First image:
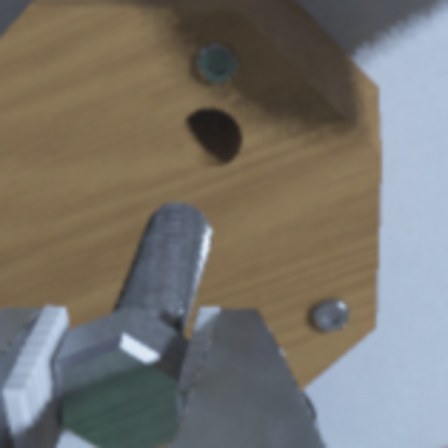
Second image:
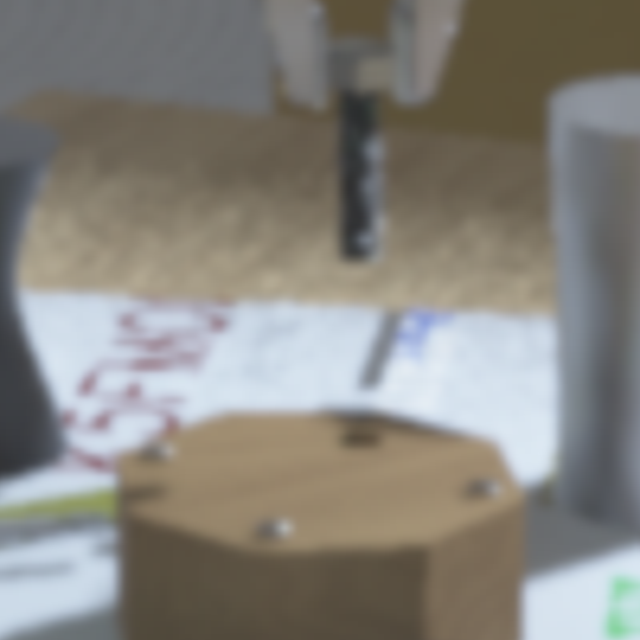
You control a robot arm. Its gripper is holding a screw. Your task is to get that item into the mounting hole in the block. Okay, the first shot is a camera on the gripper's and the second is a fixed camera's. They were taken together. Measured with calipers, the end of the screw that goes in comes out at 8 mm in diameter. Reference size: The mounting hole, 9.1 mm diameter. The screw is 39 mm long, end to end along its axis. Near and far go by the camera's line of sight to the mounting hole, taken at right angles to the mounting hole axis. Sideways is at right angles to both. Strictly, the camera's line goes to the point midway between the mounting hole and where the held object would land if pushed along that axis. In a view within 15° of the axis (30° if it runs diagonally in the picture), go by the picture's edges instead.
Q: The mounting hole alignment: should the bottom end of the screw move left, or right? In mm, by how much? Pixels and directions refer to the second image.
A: right, 0.4 mm
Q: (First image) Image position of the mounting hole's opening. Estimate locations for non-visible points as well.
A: [211, 137]
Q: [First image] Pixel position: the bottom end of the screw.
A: [179, 230]
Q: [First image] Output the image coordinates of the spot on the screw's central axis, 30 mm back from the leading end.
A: [137, 354]
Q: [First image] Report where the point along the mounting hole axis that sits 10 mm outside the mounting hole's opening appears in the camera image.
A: [204, 162]
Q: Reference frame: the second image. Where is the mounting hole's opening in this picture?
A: [359, 440]
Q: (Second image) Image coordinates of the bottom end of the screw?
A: [359, 258]
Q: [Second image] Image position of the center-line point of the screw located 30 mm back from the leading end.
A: [358, 97]
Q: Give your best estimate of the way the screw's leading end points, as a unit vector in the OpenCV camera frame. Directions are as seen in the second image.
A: [0.01, 0.97, 0.25]
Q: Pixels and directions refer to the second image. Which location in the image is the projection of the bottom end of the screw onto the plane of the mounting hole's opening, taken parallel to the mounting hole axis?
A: [357, 439]
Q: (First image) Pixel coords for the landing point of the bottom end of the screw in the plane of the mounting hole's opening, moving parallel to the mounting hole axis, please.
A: [209, 133]
